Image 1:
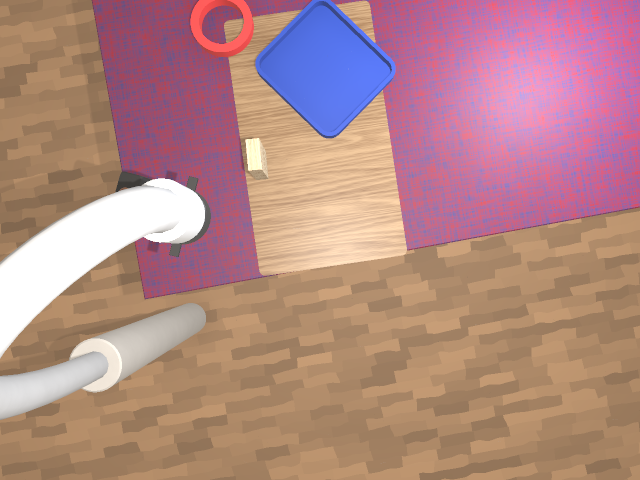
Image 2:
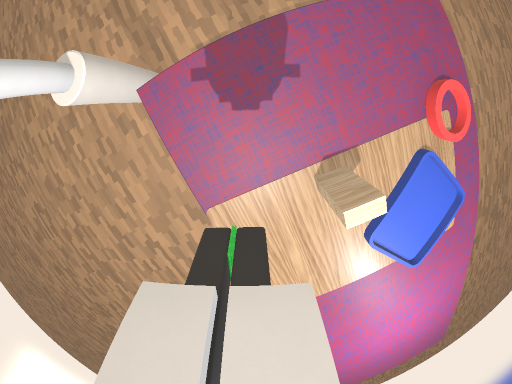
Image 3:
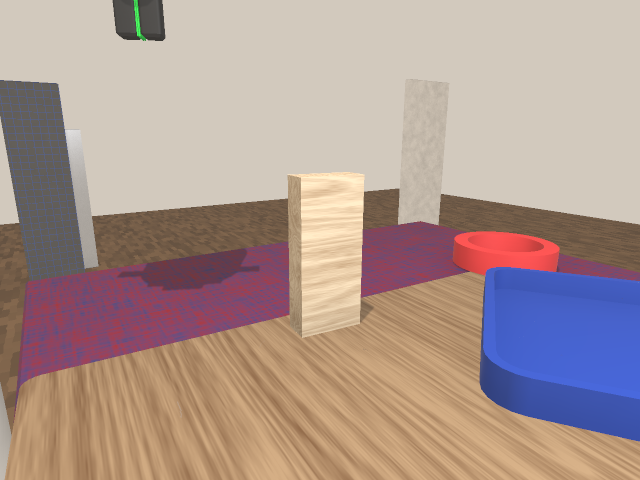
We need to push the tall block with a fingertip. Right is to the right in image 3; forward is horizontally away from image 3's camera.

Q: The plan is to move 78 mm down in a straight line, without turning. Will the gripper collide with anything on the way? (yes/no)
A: no
